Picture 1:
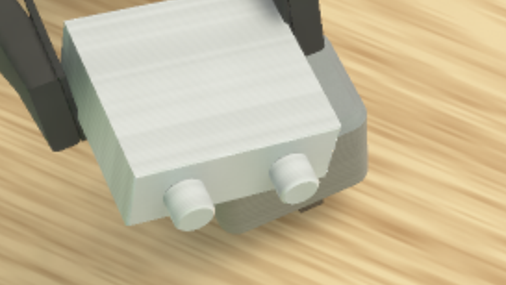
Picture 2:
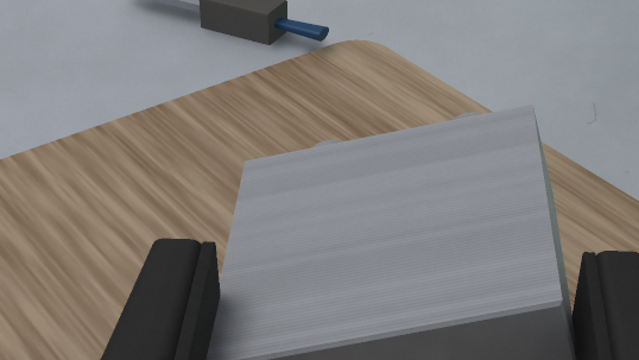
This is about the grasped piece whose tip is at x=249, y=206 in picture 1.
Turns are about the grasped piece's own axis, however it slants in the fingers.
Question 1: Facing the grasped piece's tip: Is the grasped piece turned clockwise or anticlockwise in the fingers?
clockwise

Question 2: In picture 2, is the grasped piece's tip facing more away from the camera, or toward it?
away

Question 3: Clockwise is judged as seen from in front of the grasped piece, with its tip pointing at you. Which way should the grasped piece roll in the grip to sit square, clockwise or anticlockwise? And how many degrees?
anticlockwise, 16°

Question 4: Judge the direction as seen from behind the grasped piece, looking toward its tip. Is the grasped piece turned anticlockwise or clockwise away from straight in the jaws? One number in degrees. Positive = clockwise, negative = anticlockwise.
-16
